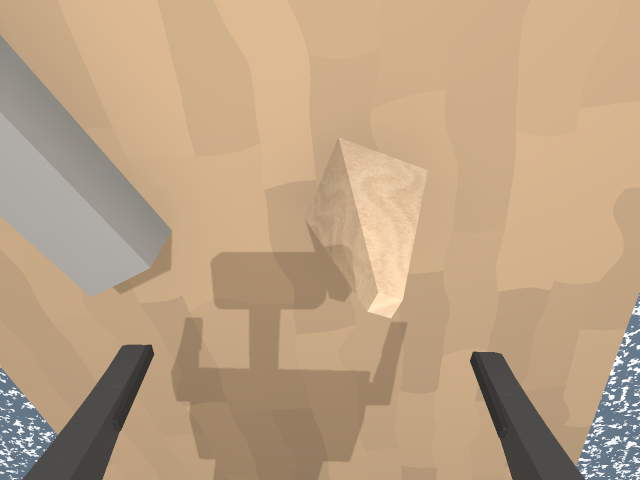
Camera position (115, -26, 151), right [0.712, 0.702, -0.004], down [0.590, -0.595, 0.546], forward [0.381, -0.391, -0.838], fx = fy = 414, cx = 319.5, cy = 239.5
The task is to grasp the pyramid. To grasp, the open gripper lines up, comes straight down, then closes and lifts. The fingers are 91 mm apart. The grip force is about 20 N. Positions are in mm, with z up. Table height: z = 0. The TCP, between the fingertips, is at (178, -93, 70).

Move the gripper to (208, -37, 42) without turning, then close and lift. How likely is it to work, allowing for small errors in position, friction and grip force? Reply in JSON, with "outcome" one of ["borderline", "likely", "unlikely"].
{"outcome": "unlikely"}

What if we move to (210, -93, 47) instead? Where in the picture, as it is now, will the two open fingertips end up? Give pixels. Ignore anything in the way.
(251, 343) and (502, 349)

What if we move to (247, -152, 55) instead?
(227, 466) and (435, 470)

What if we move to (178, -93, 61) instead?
(162, 327) and (462, 334)

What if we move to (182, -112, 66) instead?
(136, 376) and (425, 382)
